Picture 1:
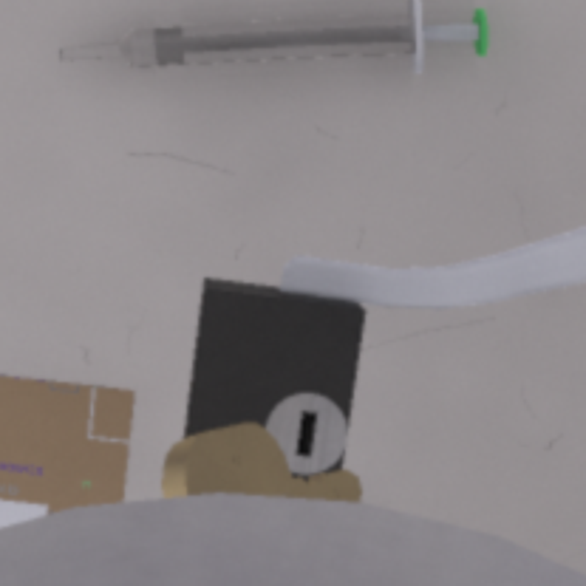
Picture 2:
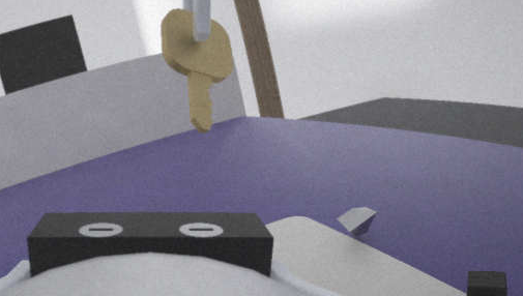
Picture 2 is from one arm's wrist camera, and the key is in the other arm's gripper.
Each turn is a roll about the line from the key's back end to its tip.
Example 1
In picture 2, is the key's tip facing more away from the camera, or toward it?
Toward

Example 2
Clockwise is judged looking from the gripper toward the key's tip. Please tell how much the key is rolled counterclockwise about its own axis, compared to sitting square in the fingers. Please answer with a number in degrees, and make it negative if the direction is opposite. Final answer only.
+17

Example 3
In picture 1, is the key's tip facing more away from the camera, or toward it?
Away

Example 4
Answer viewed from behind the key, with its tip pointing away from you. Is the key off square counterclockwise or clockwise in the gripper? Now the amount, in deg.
17° counterclockwise
